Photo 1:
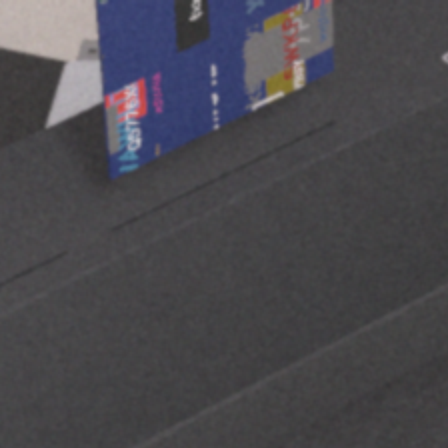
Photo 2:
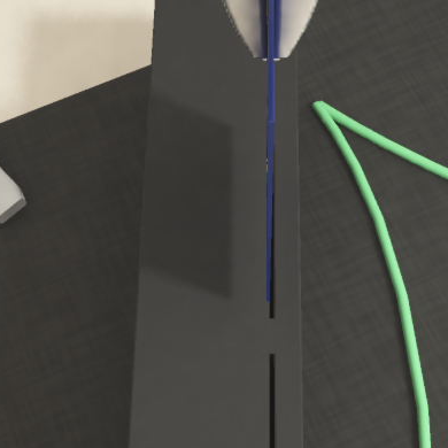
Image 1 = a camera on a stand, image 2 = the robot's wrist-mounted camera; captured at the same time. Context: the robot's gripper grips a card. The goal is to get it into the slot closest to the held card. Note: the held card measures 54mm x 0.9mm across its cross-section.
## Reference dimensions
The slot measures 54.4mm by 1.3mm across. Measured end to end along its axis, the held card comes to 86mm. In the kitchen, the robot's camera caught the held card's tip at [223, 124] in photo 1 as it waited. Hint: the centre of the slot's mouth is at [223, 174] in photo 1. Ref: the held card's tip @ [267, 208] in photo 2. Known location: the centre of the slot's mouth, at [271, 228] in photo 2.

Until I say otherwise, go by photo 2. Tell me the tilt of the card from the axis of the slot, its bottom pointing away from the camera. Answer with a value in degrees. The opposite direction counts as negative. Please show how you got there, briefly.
Bottom at [267, 208]
50 mm back along its center line: [269, 103]
If it were straight, that would be at [266, 101]
The difference has a component of 2.2 px toward the camera
At about 4.2 px/mm, that's 2.2 / 4.2 = 0.5 mm
Its tail end leans asin(0.5 / 50) = 1° that way, so its bottom points away from the camera
Answer: 1
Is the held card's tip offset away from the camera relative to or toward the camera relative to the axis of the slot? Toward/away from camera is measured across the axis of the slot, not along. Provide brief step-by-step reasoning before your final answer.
Photo 2: bottom at [267, 208], slot at [271, 228]
Photo 1: bottom at [223, 124], slot at [223, 174]
Let g be the gap along the axis, d the offset away from photo 2's camera, and s the offset to the right in photo 2
s ≈ -1.0 mm
In photo 2 it looks 5.4 mm out along the axis: 0.41 g + 0.91 d + 0.01 s = 5.4
In photo 1 it looks 9.5 mm out along the axis: 0.84 g + 0.33 d - 0.43 s = 9.5
Solving: g = 10.3 mm, d = 1.3 mm
Answer: Away
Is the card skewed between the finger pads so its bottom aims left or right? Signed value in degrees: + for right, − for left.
-1
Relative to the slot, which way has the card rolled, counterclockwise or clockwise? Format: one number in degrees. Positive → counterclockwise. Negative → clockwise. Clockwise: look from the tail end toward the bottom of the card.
0
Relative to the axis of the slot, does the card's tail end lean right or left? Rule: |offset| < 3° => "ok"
ok
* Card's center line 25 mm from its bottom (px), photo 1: [217, 10]
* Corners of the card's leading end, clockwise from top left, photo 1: [114, 175], [325, 72], [328, 74], [117, 177]
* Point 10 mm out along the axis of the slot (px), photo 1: [221, 130]
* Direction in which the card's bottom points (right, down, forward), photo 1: [0.12, 0.75, 0.65]
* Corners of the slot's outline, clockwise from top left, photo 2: [269, 148], [273, 148], [274, 314], [269, 314]
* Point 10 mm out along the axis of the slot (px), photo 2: [271, 213]
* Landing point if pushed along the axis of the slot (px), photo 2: [268, 224]
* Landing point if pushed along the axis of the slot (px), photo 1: [225, 169]
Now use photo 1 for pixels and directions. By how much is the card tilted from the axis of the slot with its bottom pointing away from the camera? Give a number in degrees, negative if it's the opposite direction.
1
